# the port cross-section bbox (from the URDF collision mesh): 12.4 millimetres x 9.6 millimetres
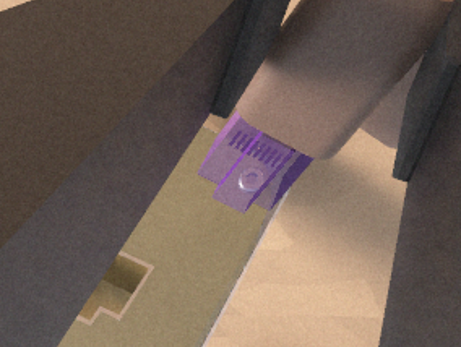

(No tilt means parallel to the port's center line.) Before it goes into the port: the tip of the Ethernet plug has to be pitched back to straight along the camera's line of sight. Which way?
Away from the lens

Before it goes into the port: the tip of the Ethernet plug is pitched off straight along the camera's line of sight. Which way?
Toward the lens

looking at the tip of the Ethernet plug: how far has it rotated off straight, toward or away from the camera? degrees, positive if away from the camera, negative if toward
-10°

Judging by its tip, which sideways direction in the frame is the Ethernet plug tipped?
Left

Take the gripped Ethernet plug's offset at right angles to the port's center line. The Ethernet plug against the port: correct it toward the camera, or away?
toward the camera

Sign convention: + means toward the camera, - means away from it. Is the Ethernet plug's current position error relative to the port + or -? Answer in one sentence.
The error is -.

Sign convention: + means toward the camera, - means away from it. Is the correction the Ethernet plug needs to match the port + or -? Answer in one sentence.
The correction is +.

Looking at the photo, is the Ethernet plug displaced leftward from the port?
No

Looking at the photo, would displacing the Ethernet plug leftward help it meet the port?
Yes

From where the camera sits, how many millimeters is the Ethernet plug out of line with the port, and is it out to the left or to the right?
17.7 mm, to the right

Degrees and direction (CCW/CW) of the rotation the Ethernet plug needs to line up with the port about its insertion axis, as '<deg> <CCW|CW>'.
6 CW

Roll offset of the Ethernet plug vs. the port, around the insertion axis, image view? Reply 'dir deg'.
ccw 6
